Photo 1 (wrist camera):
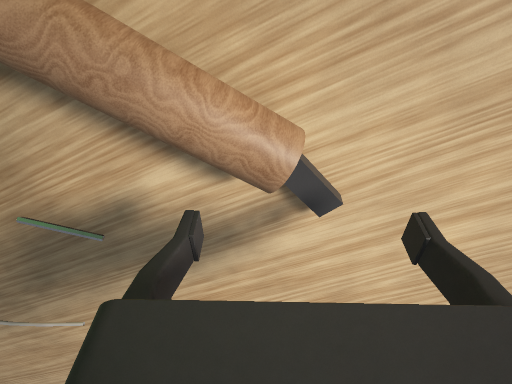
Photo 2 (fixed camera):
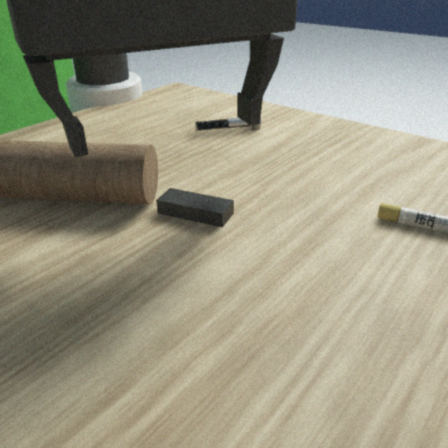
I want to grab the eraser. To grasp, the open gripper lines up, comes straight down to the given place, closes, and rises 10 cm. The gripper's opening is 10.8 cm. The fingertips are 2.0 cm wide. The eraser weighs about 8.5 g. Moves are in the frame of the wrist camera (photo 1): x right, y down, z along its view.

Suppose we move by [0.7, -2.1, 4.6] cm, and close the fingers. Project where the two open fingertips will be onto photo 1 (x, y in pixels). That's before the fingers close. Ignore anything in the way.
[224, 186] and [383, 187]

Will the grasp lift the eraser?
Yes.

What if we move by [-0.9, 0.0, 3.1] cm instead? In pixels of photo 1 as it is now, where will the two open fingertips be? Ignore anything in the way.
[197, 218] and [368, 220]

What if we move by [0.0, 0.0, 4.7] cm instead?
[213, 216] and [372, 218]
